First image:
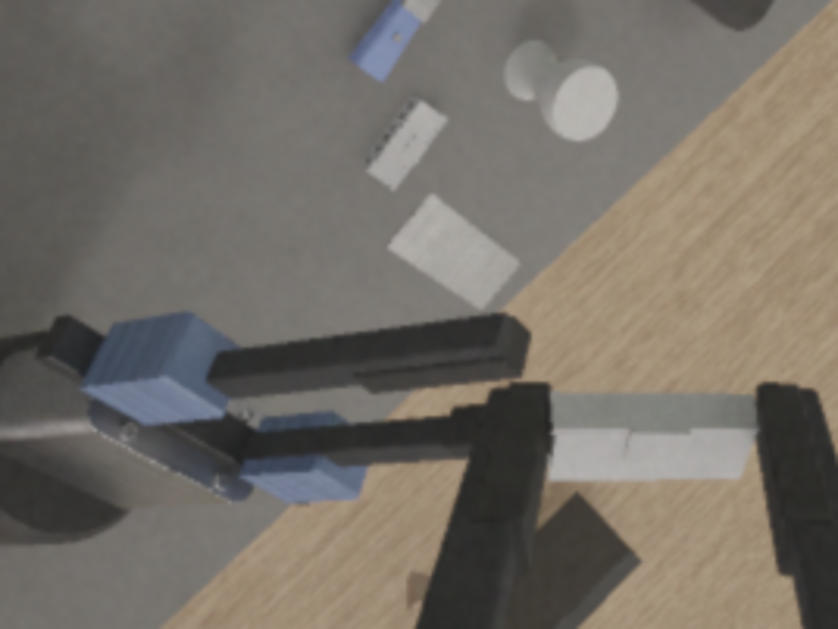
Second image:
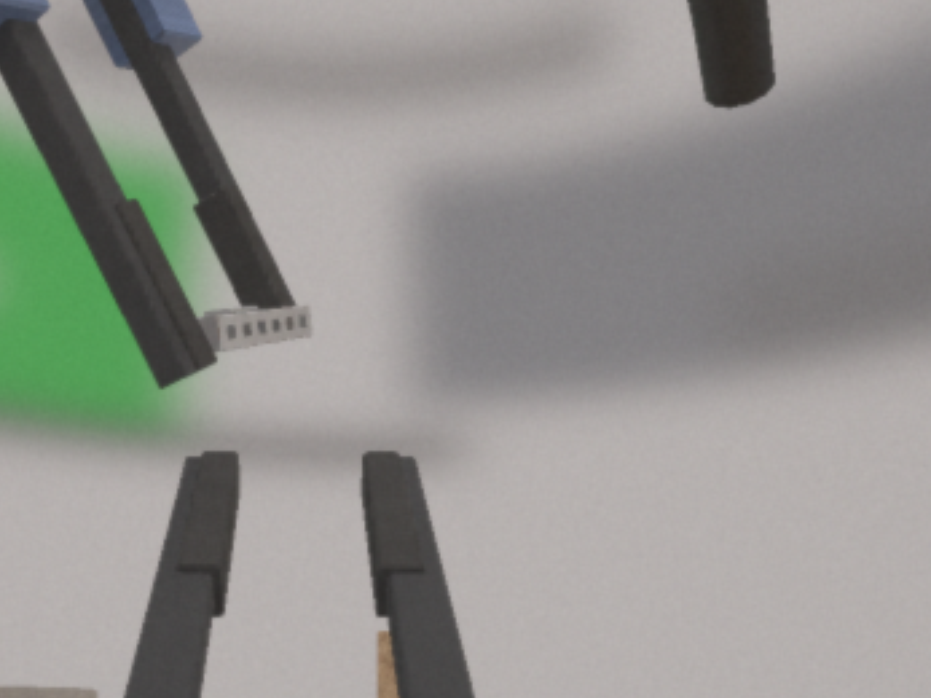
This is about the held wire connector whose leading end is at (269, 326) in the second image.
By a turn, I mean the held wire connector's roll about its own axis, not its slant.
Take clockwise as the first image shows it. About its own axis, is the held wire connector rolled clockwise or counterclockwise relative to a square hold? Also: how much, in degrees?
8° counterclockwise
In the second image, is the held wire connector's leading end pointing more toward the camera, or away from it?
Toward
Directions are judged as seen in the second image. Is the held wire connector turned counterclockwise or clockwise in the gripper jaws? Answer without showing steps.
Clockwise
